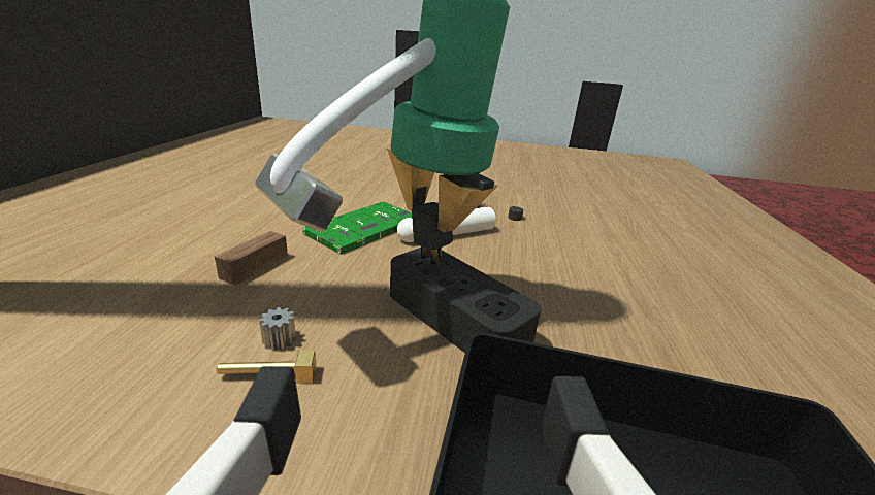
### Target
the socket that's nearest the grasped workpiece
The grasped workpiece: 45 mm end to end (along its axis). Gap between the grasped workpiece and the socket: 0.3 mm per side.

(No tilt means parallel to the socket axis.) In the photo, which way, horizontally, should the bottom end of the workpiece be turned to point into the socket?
Left
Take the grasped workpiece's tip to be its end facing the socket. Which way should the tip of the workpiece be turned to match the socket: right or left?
Left
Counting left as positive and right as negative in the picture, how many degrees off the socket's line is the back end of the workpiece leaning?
7°
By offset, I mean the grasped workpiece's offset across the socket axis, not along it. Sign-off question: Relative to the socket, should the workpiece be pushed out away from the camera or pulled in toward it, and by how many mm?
In toward the camera, 5 mm
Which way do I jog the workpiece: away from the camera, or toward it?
toward
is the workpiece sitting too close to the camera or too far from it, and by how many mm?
too far from the camera, 5 mm
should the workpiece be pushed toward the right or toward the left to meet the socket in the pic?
toward the left
